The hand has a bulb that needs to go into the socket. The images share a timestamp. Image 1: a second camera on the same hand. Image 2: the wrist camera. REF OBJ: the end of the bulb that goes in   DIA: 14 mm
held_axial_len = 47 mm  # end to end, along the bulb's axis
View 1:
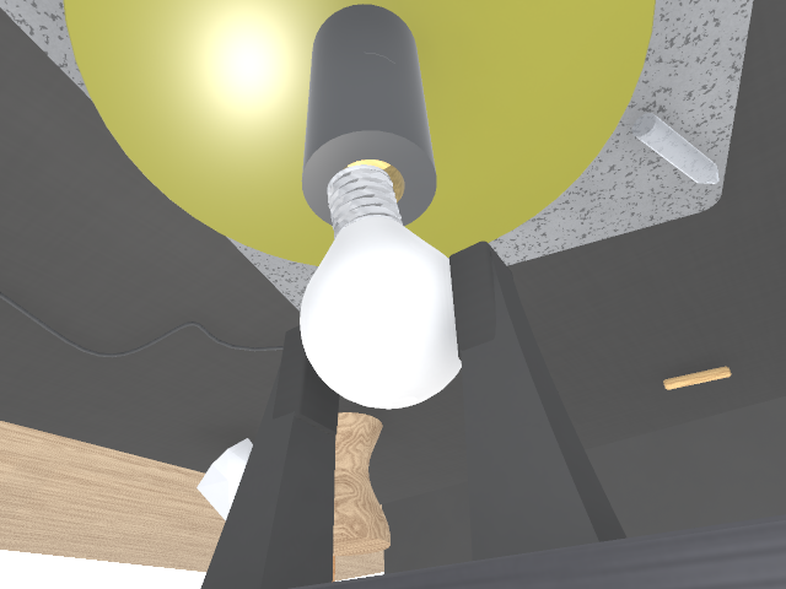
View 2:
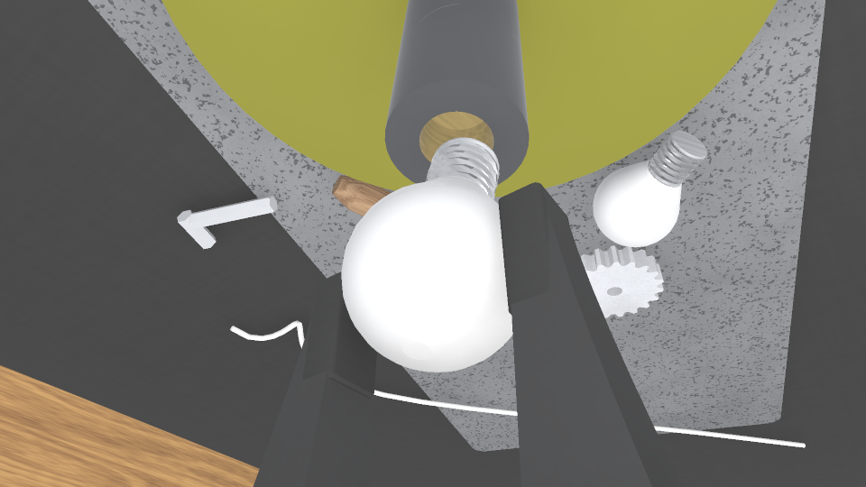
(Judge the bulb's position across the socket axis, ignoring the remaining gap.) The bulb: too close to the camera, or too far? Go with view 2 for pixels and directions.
Too far

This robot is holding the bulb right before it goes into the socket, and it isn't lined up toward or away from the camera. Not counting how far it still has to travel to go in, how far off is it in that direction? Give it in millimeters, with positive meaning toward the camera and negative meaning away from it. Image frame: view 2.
-3.1 mm

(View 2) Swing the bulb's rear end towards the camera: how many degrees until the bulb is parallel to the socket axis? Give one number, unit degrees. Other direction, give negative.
-6.3

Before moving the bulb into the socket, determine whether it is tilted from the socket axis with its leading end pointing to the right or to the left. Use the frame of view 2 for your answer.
Right

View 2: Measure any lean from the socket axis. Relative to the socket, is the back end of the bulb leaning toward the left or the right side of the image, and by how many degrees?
Toward the left side, 7.9 degrees
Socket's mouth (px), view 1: [369, 187]
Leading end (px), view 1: [359, 187]
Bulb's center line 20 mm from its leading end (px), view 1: [375, 265]
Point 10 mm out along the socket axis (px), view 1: [371, 220]
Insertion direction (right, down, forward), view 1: [-0.05, -0.80, 0.60]
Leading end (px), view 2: [466, 165]
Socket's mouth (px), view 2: [456, 142]
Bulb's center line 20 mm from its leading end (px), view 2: [449, 228]
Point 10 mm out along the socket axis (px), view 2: [455, 175]
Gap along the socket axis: 3.2 mm
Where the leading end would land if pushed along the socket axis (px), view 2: [466, 154]
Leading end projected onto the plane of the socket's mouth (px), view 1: [359, 176]
